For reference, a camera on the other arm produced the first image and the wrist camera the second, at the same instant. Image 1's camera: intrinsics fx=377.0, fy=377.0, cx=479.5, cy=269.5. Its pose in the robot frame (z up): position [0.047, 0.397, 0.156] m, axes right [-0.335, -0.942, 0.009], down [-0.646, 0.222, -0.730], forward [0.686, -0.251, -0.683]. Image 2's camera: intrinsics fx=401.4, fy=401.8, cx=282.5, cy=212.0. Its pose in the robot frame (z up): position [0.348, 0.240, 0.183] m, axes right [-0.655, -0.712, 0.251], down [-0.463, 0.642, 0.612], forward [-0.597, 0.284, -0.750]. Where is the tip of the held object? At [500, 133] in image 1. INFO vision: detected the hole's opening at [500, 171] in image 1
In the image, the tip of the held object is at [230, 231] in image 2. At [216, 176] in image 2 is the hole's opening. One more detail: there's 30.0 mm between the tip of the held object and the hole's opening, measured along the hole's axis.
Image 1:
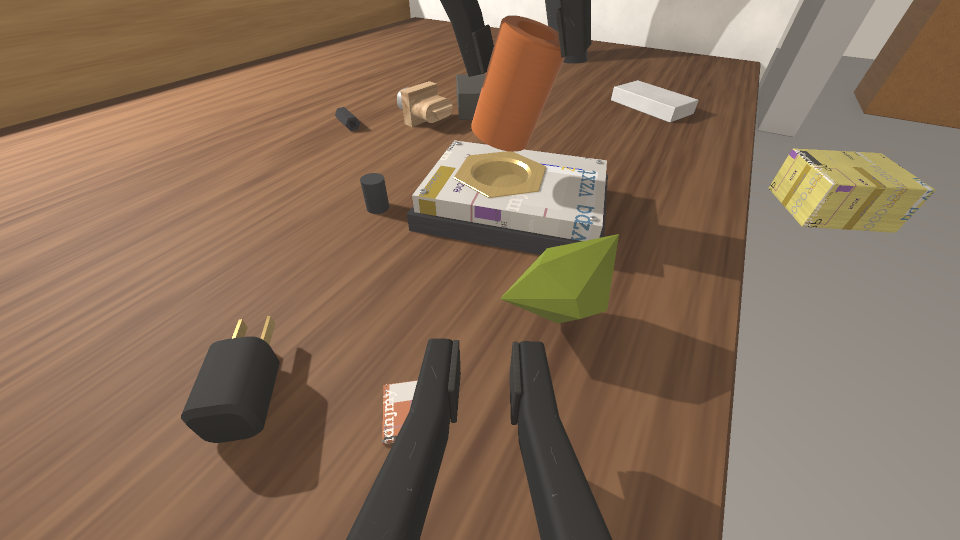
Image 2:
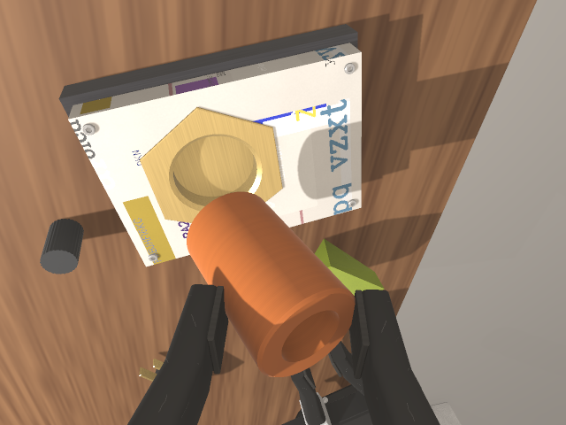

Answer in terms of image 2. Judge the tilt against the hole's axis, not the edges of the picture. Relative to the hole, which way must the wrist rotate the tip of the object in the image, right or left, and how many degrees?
Right, 16.6 degrees
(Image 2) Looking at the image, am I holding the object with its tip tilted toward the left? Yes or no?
Yes
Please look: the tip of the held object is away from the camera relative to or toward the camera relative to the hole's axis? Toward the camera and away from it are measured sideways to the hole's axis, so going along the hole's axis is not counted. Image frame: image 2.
away
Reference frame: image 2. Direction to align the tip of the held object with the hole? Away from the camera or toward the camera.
toward
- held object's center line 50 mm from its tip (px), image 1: [530, 49]
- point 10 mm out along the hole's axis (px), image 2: [219, 188]
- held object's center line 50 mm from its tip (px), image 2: [295, 316]
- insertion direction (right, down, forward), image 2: [-0.25, -0.61, 0.75]
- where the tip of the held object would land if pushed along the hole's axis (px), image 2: [220, 189]
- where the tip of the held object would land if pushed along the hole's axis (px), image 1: [498, 176]
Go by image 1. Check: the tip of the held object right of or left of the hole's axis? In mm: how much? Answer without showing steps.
left, 2 mm
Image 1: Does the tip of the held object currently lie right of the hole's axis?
no
